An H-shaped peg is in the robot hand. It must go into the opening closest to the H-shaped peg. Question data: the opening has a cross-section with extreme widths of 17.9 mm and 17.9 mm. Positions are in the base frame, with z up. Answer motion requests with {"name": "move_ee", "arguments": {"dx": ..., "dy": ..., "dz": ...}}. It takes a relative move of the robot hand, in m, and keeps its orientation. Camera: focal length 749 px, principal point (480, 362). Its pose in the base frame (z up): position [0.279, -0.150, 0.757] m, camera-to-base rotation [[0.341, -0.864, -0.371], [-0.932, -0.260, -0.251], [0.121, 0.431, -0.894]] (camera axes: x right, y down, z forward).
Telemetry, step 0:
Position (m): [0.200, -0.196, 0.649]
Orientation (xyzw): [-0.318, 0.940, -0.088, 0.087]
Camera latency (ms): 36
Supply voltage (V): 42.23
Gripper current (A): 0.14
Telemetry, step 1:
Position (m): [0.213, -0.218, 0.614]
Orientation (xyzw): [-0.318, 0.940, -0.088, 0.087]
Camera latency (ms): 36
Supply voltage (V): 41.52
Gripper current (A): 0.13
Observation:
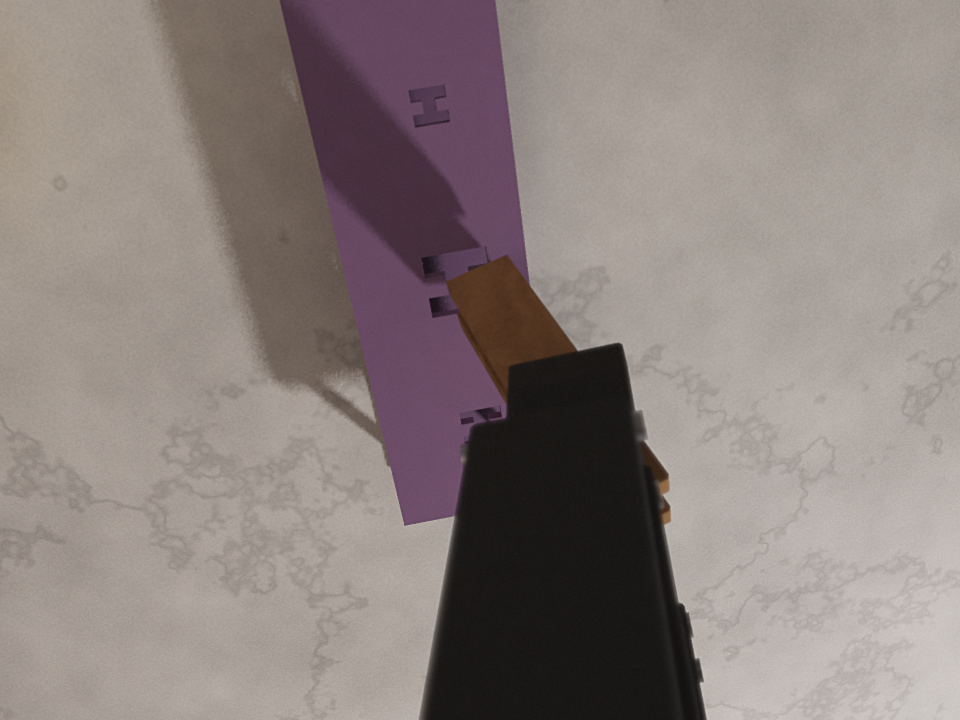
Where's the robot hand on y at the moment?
-0.218
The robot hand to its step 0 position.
{"name": "move_ee", "arguments": {"dx": -0.013, "dy": 0.022, "dz": 0.035}}
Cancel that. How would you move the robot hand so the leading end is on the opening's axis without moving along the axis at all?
{"name": "move_ee", "arguments": {"dx": -0.002, "dy": 0.005, "dz": 0.000}}
